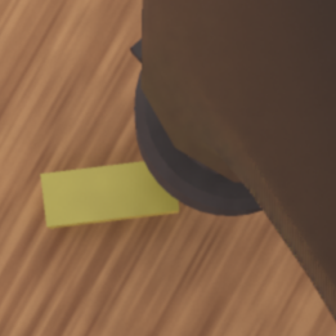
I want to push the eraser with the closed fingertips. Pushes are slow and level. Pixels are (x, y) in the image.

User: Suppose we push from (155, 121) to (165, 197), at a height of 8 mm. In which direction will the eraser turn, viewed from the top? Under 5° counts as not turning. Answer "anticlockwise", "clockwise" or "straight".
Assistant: clockwise
